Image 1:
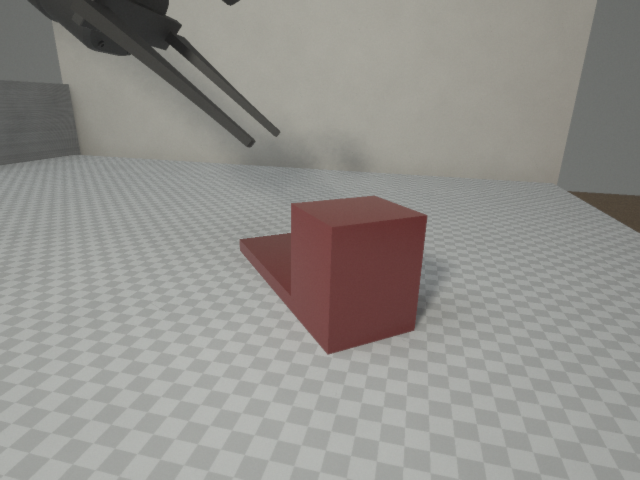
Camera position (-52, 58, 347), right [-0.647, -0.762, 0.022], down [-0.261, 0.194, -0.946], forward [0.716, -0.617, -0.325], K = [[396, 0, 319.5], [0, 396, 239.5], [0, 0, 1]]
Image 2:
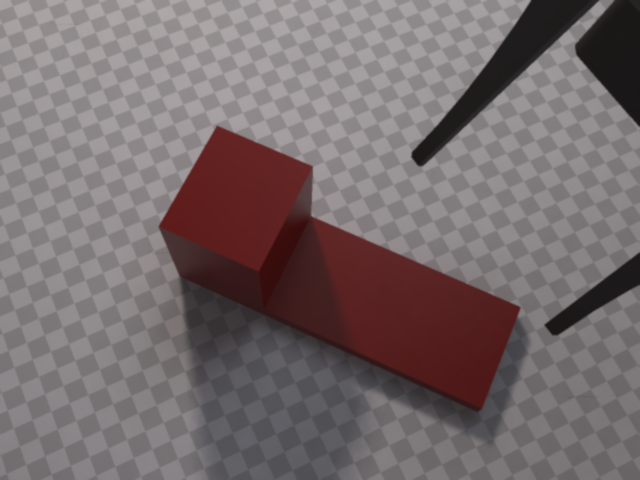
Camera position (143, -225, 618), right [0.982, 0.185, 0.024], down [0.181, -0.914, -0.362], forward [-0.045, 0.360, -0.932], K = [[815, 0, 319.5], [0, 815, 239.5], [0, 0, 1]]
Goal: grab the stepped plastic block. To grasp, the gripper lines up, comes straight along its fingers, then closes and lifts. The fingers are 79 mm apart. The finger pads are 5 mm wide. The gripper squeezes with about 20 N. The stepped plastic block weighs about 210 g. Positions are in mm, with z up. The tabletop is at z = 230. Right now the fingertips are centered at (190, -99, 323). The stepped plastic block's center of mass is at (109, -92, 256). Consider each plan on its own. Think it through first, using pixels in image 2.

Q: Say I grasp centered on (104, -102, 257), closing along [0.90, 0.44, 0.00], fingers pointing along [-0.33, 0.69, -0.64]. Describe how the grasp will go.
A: Open fingertips: (185, 285) and (348, 244)
Their height above the table: 27 mm
Way in: clear.
The fingers overlap it by 21 mm from their tips.
They only catch its edge, so the first finger pushes it aside.
Answer: A finger catches its edge, and pushes it aside.

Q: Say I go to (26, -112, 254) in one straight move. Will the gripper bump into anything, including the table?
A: Path of the gripper's tip: (480, 242) to (103, 256)
Height above the table: 93 mm to 24 mm
After 66 mm, a finger hits the stepped plastic block at (275, 177).
Answer: Yes
